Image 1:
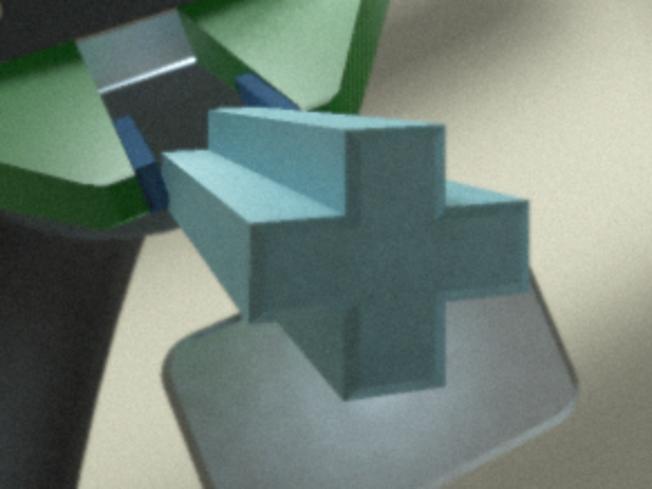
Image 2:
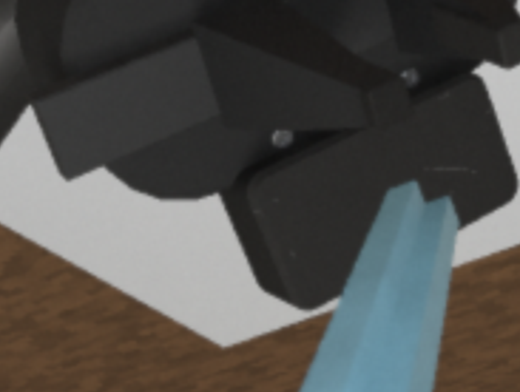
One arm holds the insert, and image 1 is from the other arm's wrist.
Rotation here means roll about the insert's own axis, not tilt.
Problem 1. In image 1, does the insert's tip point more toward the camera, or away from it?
Toward

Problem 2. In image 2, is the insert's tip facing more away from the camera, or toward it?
Away

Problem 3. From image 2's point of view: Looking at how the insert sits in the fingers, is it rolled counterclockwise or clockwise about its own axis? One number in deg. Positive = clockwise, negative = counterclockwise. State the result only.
-20

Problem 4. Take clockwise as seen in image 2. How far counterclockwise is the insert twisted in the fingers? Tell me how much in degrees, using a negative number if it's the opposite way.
20

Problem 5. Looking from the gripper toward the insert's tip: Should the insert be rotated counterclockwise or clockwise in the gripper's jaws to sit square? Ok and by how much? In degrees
Clockwise, 20°

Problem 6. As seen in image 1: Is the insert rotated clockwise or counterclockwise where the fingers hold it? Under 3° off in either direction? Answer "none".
Clockwise
